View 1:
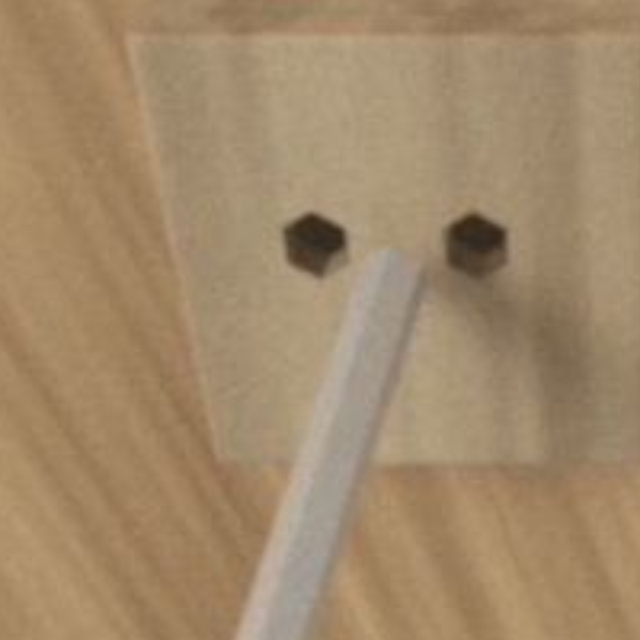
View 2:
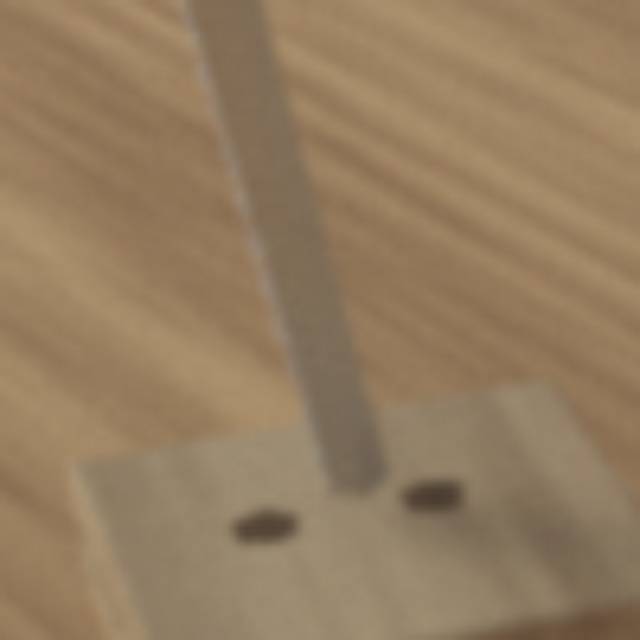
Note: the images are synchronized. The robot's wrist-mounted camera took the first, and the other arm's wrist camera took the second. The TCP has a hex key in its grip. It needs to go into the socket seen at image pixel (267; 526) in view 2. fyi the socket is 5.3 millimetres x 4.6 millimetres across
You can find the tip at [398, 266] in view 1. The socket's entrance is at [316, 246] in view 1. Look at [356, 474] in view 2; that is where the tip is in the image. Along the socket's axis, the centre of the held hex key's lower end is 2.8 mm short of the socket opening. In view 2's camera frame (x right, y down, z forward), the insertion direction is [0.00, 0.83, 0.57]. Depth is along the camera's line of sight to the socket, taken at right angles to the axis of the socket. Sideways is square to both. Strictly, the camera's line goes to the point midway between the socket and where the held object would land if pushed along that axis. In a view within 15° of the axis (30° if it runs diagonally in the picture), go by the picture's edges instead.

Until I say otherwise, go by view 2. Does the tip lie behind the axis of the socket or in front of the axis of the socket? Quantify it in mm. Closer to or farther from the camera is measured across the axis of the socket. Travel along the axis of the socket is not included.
behind, 1.0 mm
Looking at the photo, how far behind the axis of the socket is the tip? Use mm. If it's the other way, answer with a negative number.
1.0
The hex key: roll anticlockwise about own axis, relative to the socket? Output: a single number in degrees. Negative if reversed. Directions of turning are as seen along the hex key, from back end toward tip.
0
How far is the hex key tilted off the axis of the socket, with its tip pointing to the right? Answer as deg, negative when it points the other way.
6
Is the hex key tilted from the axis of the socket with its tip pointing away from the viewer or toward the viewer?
away
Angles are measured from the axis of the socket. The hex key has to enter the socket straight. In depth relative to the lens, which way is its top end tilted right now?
Toward the lens
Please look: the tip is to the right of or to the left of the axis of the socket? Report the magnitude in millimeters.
right, 6.1 mm
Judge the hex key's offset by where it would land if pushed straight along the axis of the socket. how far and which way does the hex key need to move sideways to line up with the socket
6.1 mm left
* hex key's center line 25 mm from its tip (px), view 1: [299, 567]
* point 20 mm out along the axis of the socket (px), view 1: [264, 385]
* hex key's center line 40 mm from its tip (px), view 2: [234, 45]
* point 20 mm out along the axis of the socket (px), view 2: [231, 245]
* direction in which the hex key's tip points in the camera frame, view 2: [0.02, 0.49, 0.87]
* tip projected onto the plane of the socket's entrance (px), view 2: [360, 511]
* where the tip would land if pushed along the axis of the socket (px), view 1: [403, 249]
